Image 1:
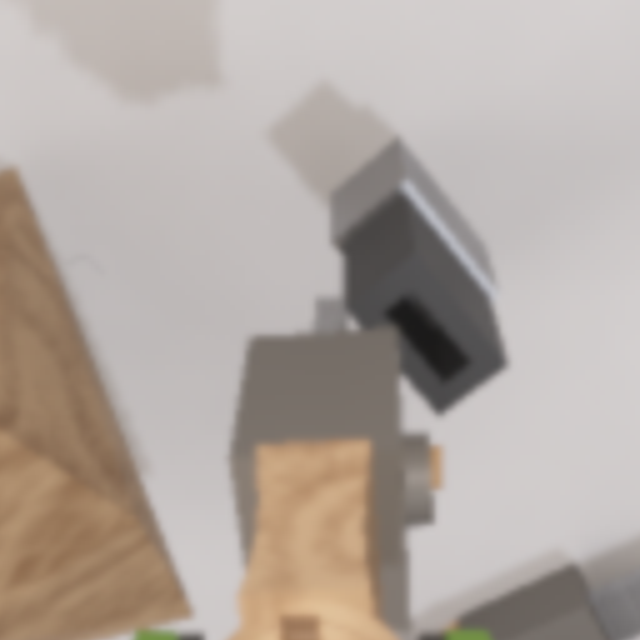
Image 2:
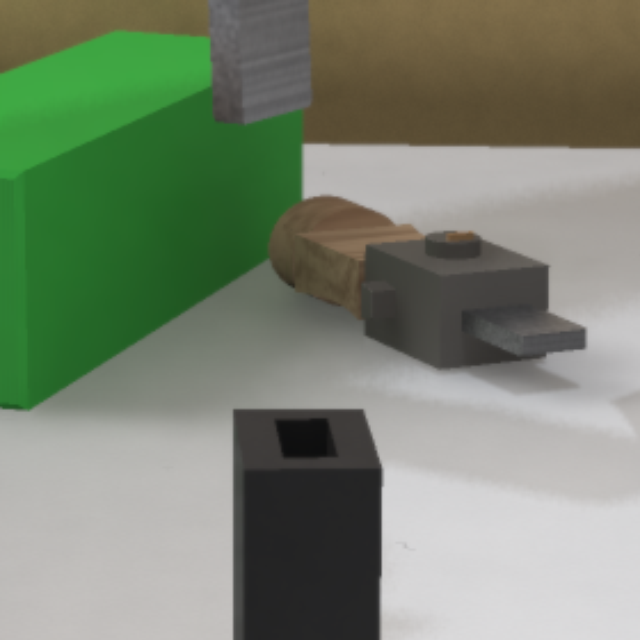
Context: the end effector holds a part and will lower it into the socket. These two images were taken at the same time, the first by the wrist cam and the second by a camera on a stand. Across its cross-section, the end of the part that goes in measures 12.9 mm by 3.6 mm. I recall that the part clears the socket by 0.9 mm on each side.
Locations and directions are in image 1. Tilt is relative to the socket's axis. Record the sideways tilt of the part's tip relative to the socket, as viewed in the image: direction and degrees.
Right, 2°
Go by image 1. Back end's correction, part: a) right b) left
a
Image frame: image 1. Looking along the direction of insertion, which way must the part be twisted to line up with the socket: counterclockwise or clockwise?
counterclockwise
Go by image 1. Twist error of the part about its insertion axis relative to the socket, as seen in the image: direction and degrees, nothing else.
clockwise 36°
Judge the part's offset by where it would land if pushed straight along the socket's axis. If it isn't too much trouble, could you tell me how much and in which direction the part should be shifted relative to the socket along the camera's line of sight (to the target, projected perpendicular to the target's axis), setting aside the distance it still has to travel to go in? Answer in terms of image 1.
13 mm away from the camera
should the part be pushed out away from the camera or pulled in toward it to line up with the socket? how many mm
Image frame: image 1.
pushed out away from the camera, 13 mm
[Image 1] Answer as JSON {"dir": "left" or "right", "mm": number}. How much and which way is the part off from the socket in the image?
{"dir": "left", "mm": 13}
